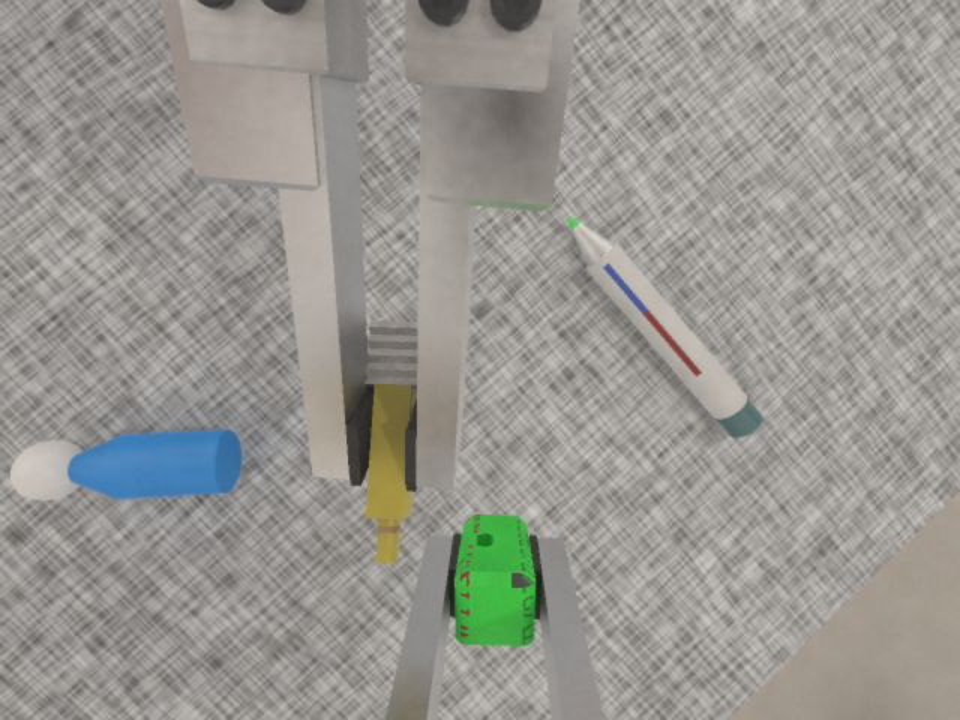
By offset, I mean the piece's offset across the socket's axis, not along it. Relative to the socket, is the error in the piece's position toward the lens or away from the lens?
Toward the lens
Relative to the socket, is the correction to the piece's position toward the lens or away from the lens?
Away from the lens
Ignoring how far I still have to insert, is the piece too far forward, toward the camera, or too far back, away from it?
It's too far forward.
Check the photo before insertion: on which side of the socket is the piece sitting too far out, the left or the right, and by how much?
The left, 21.5 mm
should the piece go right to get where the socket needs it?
yes
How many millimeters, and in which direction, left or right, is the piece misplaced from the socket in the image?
21.5 mm, left
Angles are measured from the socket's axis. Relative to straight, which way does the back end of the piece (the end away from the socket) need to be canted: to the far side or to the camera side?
Camera side
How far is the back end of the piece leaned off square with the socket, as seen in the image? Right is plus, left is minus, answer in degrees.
2°
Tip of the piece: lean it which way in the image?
Right
